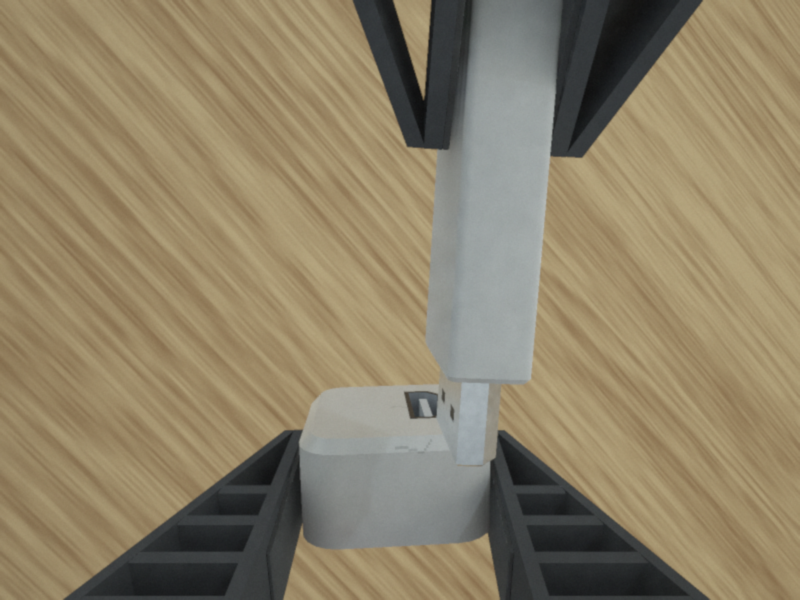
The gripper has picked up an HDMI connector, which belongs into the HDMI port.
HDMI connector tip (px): [465, 442]
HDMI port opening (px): [425, 403]
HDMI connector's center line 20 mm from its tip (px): [478, 262]
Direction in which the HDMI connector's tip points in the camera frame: [-0.06, 0.99, 0.12]
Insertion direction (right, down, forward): [0.02, 0.99, 0.12]
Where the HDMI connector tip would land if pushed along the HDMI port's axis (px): [465, 500]
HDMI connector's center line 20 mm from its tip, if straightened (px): [464, 262]
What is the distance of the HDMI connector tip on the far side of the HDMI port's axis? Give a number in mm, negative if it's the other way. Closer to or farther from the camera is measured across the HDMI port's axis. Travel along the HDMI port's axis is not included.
-37.1
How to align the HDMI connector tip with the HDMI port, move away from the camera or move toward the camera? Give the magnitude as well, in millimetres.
37.1 mm away
